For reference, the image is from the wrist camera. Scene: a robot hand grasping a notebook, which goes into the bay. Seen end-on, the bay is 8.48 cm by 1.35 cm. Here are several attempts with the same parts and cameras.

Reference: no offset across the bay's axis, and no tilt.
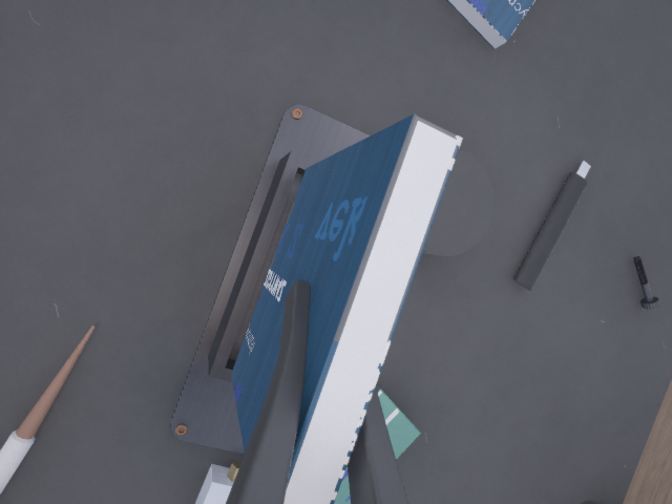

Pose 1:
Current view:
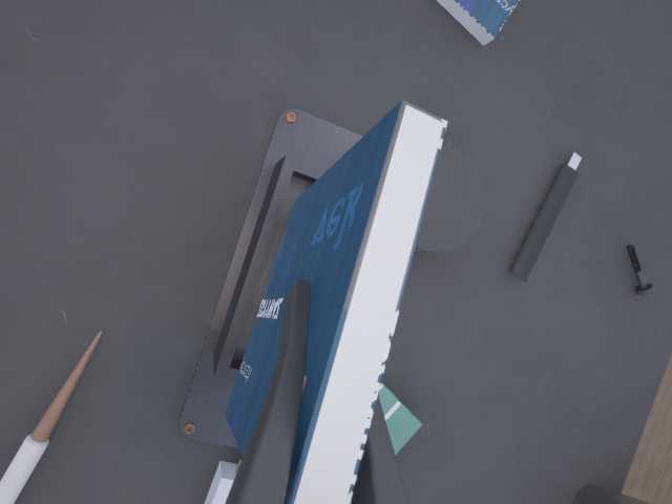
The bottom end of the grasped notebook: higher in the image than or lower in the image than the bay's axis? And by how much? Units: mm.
Lower, 10.4 mm

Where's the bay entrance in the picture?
(277, 273)

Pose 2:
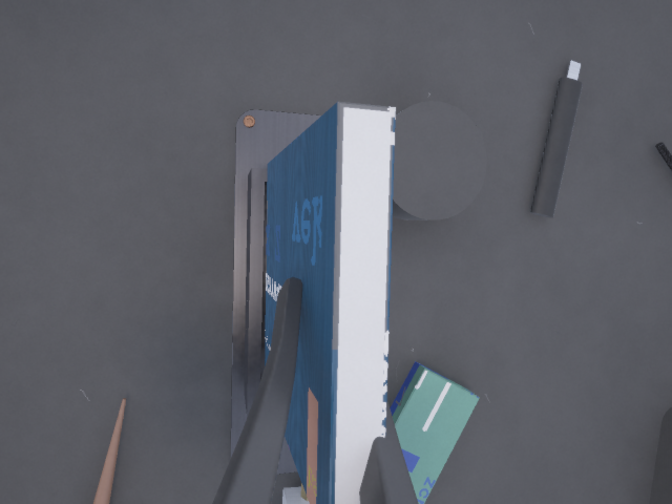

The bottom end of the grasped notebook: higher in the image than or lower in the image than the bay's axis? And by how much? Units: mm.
Higher, 7.7 mm

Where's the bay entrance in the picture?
(280, 294)

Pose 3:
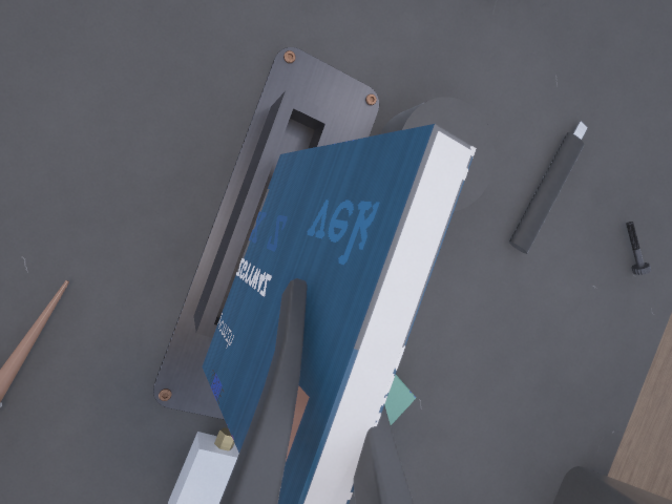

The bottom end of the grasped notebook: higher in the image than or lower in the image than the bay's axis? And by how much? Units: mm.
Lower, 15.6 mm

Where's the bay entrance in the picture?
(270, 221)

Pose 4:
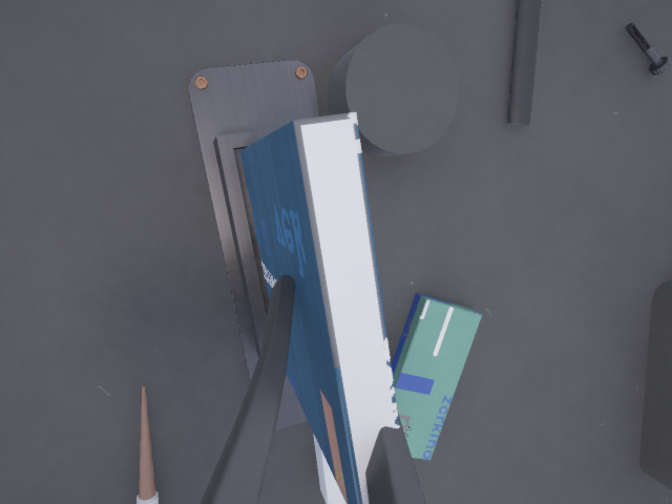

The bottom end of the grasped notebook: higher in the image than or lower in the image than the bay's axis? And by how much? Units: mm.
Higher, 0.1 mm

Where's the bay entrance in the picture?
(273, 259)

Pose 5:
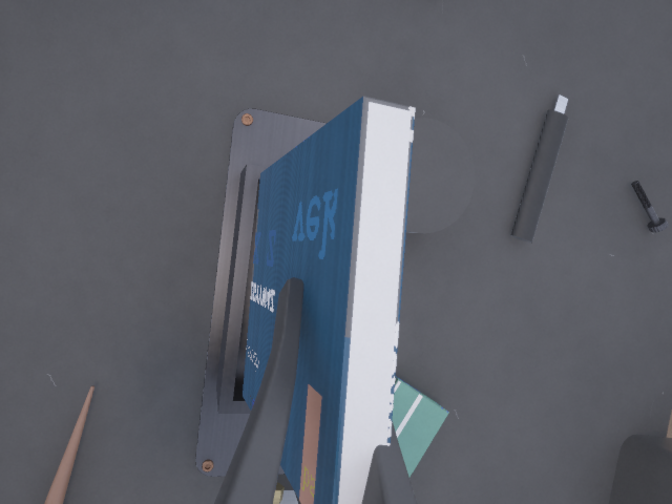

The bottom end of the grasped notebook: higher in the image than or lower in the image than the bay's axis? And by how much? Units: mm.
Higher, 3.4 mm

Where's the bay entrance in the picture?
(263, 292)
